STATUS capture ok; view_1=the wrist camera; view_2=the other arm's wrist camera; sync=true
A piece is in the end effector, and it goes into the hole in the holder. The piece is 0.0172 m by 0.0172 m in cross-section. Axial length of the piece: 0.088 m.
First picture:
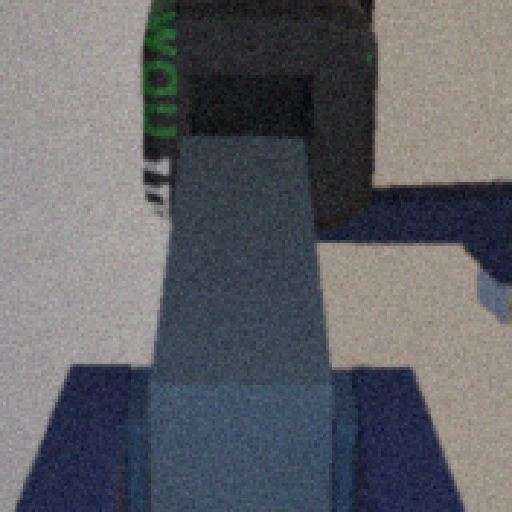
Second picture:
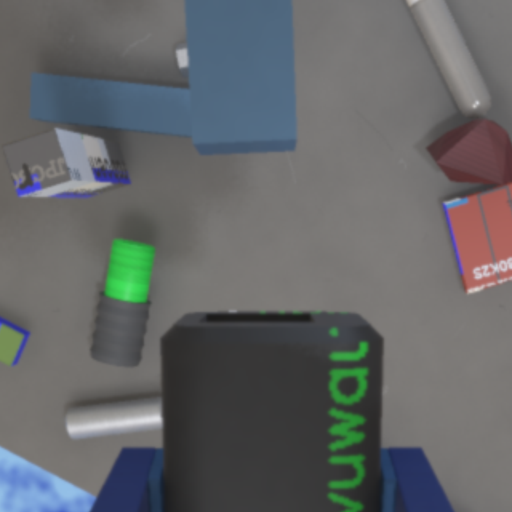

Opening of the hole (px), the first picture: [251, 136]
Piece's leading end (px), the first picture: [242, 194]
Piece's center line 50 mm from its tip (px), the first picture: [241, 321]
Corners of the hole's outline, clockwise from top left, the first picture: [189, 75], [314, 75], [312, 196], [190, 196]
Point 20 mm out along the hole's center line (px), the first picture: [254, 166]
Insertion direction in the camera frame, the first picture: [0.00, -0.34, 0.94]
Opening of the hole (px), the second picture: [257, 317]
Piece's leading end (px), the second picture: [246, 147]
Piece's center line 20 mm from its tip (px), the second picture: [240, 24]
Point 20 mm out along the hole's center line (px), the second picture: [257, 201]
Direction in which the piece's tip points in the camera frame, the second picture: [0.04, 0.98, 0.20]
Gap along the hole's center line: 29 mm
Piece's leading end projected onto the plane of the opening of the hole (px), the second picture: [247, 316]
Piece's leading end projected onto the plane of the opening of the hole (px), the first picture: [239, 148]
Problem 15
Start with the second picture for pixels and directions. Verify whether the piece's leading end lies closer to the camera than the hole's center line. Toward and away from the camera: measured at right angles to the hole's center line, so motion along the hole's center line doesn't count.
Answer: No
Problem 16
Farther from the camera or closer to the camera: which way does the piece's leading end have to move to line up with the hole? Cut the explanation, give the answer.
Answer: Closer
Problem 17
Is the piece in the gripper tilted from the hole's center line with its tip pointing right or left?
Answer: Right
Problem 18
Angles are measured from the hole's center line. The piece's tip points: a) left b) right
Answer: b
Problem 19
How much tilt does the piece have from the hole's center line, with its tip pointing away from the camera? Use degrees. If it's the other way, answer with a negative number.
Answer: -1
